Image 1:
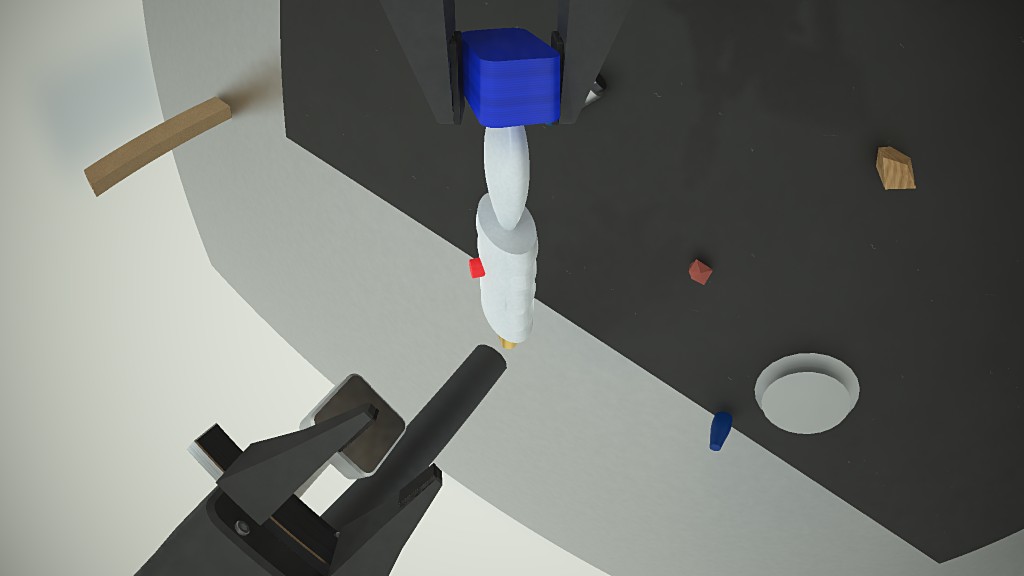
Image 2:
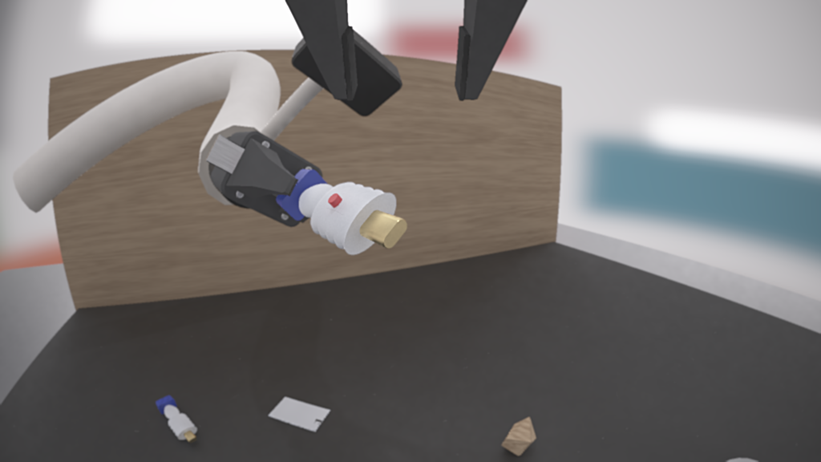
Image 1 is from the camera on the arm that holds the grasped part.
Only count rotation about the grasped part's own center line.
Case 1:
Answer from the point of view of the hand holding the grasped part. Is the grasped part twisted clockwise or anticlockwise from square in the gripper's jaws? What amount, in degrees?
anticlockwise, 15.7 deg
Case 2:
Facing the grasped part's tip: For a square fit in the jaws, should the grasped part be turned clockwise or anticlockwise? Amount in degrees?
anticlockwise, 15.7 deg
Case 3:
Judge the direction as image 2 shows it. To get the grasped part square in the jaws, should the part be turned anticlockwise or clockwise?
anticlockwise
